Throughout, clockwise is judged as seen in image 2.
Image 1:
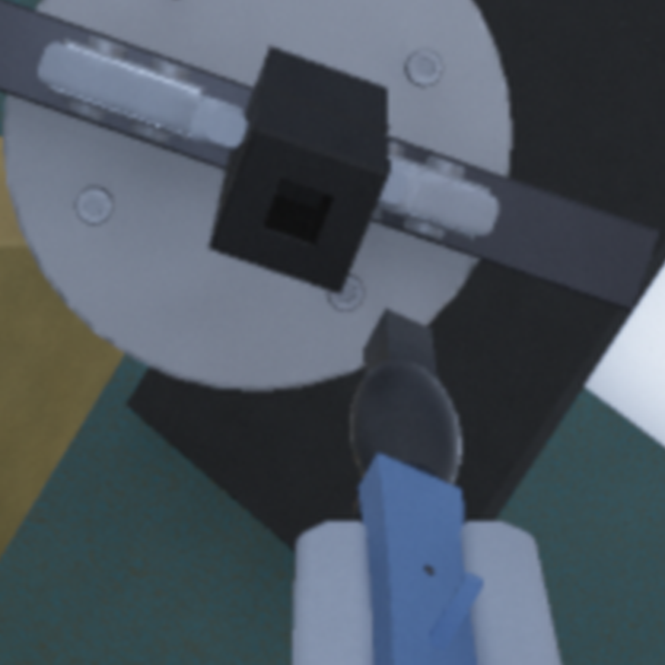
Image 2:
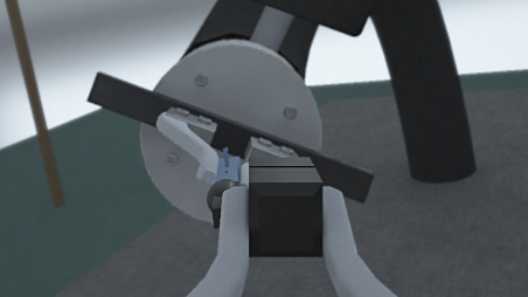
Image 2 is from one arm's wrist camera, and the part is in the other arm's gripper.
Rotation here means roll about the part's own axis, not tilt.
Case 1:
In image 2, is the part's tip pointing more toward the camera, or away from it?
toward
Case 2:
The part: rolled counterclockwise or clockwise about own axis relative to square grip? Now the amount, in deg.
counterclockwise, 26 degrees
